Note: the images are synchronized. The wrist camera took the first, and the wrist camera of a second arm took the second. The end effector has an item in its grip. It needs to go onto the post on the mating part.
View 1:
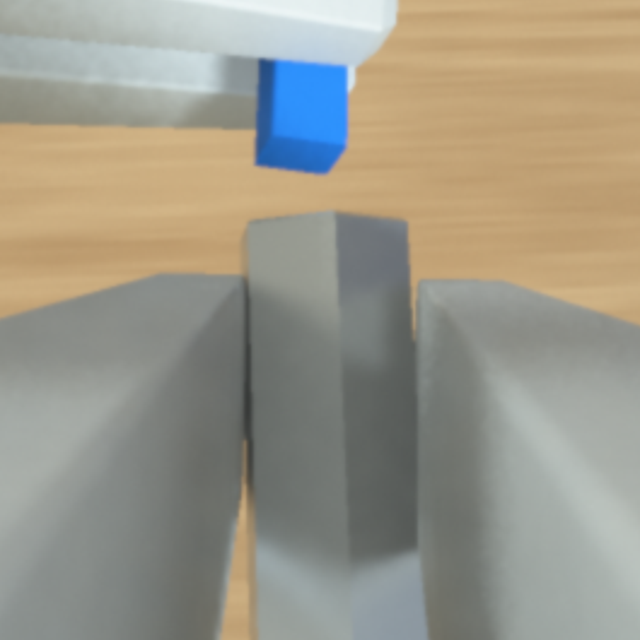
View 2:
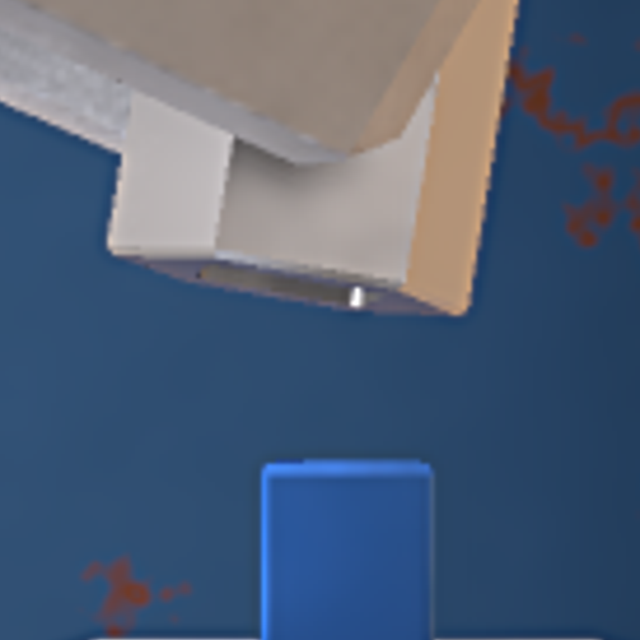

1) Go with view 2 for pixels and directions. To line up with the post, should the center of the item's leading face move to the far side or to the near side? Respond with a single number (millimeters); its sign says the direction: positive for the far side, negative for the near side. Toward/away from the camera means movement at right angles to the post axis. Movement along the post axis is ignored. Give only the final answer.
-1.4

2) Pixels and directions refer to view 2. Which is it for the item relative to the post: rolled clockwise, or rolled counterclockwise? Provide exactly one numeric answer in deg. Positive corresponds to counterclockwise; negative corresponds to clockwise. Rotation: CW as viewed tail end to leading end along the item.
8

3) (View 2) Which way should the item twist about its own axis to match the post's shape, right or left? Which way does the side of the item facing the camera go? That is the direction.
left

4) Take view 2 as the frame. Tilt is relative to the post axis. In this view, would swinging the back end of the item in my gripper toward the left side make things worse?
No

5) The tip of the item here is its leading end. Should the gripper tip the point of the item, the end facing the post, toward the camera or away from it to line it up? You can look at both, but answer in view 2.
Away from it
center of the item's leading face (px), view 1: (321, 227)
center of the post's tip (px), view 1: (299, 155)
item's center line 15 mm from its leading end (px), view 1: (329, 423)
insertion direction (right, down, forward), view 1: [0.03, -0.90, 0.44]
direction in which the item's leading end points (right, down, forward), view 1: [-0.03, -0.96, 0.27]
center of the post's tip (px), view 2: (347, 468)
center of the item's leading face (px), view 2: (287, 286)
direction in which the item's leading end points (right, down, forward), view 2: [-0.16, 0.98, -0.07]
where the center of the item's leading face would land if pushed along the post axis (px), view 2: (287, 466)
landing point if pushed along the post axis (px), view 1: (323, 146)
